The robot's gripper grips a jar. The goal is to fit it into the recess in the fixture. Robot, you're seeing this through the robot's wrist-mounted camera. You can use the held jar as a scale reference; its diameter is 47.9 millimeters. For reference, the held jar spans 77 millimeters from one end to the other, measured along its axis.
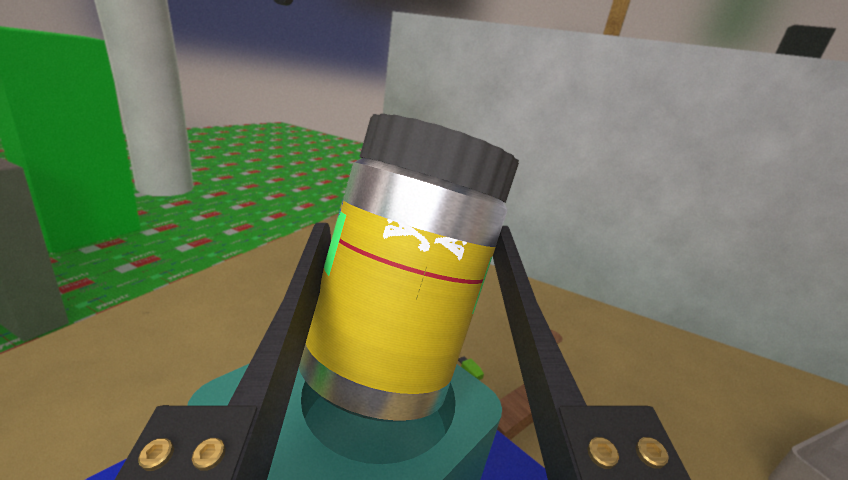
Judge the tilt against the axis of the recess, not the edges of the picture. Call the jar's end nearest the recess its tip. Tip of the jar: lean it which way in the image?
Right
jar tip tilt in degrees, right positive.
-9
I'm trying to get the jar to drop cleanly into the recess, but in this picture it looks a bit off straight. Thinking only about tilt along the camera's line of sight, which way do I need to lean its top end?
Toward the camera
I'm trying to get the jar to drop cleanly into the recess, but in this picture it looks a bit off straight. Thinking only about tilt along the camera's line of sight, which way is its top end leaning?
Away from the camera
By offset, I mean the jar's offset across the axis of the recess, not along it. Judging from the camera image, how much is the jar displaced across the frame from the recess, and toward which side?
3.2 mm toward the left
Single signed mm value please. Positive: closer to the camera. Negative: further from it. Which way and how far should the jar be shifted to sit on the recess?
-1.7
